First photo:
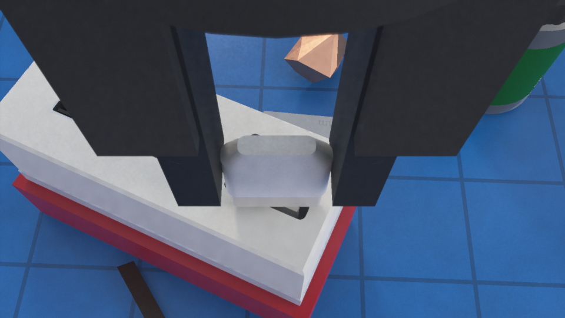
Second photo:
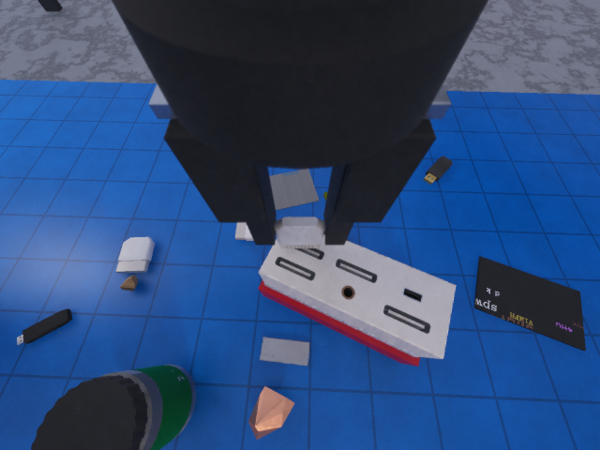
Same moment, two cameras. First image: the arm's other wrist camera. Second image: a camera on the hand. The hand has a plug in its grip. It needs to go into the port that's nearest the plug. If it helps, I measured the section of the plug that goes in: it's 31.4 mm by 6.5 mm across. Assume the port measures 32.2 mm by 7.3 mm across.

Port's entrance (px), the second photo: [304, 248]
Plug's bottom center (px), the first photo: [276, 198]

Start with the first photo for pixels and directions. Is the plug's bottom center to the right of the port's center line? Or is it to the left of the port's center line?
Right

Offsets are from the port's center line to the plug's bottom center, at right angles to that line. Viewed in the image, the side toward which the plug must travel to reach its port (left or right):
Left
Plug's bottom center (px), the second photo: [300, 244]
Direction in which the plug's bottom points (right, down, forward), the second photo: [0.00, 0.45, 0.89]
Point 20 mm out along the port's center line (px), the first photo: [265, 171]
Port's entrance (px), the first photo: [266, 195]

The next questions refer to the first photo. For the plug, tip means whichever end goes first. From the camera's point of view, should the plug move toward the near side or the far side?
Toward the far side.

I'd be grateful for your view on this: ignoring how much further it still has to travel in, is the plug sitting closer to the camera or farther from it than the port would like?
closer
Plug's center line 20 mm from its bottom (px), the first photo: [276, 174]
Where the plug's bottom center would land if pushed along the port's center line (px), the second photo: [300, 245]
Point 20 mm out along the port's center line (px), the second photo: [305, 238]
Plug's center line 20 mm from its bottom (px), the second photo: [300, 234]
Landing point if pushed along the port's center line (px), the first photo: [276, 200]

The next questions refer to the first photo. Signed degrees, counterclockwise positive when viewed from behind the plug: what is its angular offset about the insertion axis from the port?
+25

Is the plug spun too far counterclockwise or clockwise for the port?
Counterclockwise
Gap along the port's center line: 2.2 mm

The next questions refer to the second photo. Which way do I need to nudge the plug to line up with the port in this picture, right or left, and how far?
Right, 3.8 mm

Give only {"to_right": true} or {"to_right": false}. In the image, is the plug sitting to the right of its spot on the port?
{"to_right": false}
